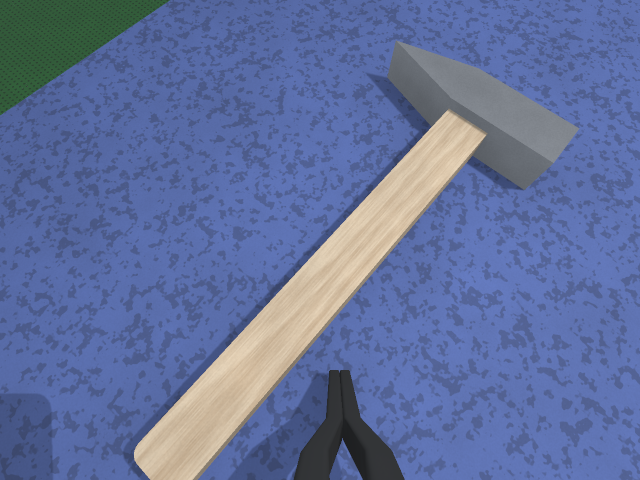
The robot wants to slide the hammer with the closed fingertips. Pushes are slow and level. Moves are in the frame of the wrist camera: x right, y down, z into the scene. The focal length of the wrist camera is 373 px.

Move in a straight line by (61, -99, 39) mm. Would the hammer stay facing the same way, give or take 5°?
No

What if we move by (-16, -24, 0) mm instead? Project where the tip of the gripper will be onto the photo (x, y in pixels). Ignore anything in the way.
(301, 323)

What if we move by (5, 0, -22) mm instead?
(356, 405)
